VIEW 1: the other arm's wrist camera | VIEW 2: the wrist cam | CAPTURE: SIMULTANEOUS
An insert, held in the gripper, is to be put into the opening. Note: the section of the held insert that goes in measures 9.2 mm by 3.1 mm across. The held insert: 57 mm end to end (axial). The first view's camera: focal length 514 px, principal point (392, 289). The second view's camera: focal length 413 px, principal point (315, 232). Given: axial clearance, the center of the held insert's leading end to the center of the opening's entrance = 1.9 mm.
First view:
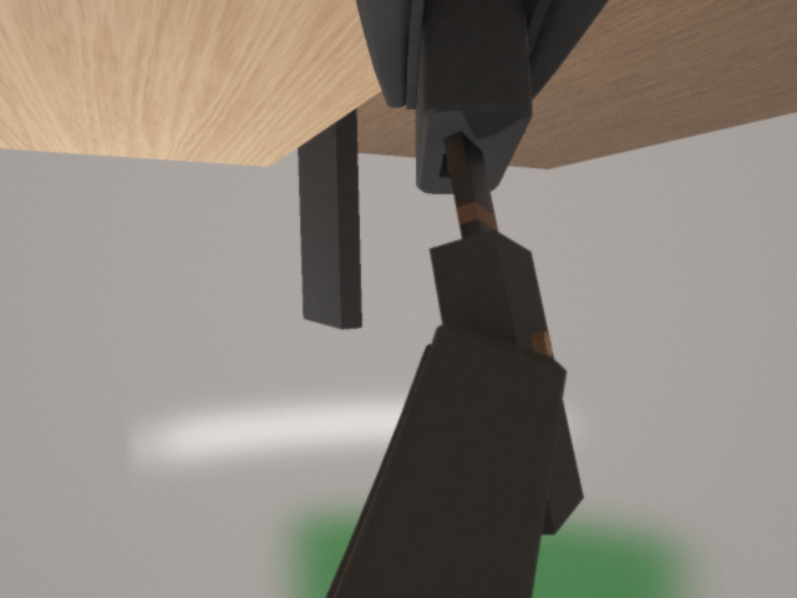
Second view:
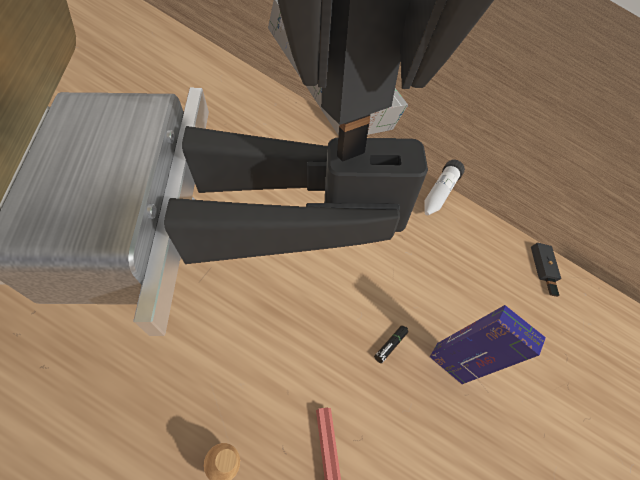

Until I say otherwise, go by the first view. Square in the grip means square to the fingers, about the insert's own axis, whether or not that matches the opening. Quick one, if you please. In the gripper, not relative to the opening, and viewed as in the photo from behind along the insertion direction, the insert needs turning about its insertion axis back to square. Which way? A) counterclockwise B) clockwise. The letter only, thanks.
B
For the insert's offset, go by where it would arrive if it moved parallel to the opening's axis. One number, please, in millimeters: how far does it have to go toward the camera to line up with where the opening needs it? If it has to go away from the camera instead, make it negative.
-11.6 mm
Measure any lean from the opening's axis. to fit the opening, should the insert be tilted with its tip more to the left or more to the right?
right
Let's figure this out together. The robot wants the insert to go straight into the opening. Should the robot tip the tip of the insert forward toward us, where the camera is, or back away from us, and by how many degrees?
Back away from us, 2 degrees.
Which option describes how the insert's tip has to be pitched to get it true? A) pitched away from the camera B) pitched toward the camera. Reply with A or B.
A
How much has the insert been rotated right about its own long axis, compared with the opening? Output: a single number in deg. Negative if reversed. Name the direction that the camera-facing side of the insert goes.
-31
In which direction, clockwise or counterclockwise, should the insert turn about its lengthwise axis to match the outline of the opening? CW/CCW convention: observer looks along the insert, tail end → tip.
Clockwise
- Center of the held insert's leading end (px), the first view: (463, 144)
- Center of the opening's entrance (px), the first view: (452, 165)
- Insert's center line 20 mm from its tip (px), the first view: (485, 261)
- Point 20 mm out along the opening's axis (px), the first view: (455, 269)
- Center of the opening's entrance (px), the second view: (385, 160)
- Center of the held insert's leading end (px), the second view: (350, 154)
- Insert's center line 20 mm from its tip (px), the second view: (357, 101)
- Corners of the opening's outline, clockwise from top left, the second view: (369, 154), (400, 155), (401, 165), (370, 164)
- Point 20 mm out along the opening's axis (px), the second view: (396, 114)
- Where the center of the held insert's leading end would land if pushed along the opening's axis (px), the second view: (350, 158)
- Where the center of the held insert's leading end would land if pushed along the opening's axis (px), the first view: (462, 133)
